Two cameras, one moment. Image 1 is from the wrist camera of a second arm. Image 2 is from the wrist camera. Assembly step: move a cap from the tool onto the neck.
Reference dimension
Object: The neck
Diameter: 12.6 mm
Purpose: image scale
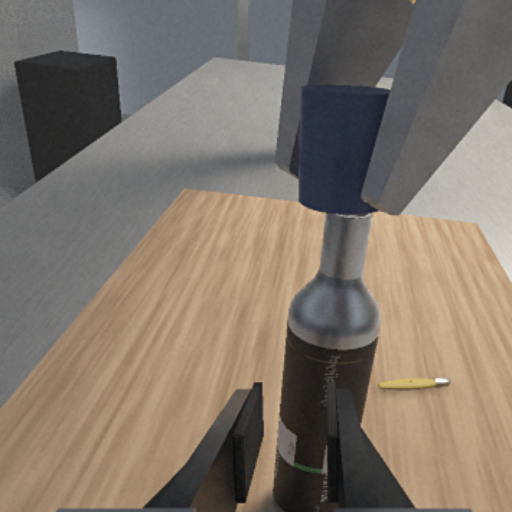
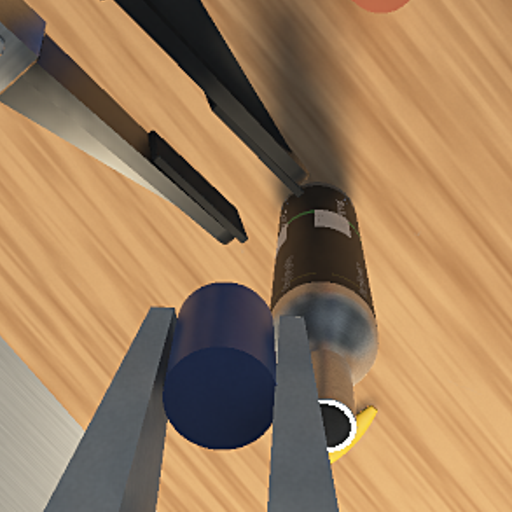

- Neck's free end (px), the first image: (349, 209)
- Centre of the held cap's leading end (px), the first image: (342, 202)
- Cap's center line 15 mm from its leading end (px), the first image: (347, 122)
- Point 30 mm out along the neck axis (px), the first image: (367, 87)
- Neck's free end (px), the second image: (326, 426)
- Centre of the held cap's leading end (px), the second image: (225, 325)
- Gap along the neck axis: 13.1 mm
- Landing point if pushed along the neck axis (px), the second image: (233, 291)
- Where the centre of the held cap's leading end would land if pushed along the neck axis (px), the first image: (334, 262)

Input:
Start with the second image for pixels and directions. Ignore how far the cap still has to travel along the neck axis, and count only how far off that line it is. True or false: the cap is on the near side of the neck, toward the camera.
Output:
True

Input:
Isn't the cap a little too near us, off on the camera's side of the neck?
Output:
Yes

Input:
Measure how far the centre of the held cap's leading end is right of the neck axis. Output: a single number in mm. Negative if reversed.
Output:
-20.8

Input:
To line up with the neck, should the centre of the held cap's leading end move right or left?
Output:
Right

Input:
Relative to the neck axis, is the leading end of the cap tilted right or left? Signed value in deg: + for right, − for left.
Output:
-5
